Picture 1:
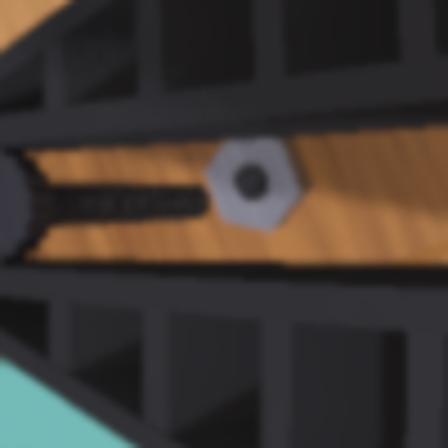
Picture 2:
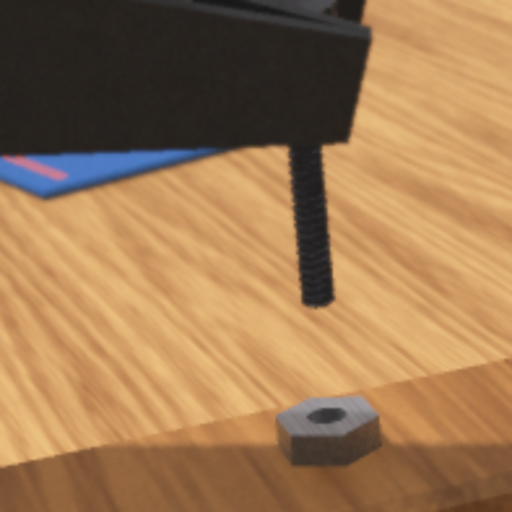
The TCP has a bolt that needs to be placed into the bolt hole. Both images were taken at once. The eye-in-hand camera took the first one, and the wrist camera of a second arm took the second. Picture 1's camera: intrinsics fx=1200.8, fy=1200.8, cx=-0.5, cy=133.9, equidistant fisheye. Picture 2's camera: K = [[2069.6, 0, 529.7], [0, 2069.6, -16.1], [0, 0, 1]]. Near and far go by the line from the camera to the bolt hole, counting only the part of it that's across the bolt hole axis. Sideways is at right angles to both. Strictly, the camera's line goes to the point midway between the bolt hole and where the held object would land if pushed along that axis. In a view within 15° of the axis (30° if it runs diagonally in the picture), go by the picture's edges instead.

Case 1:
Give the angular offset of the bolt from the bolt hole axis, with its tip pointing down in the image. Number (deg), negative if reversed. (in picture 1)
9
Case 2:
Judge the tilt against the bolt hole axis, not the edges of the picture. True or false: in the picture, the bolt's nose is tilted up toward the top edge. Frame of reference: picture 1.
False
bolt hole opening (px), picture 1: [251, 182]
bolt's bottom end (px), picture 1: [195, 201]
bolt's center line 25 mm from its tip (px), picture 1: [5, 205]
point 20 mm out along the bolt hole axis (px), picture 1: [136, 227]
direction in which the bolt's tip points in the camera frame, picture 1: [0.60, 0.04, 0.80]
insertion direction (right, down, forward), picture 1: [0.59, -0.13, 0.80]
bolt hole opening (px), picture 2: [327, 415]
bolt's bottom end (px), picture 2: [318, 300]
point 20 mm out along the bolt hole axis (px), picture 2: [309, 192]
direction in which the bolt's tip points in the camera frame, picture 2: [0.04, 0.93, 0.36]
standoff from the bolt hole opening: 10 mm
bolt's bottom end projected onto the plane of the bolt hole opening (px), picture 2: [327, 416]
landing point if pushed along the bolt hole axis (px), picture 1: [251, 180]
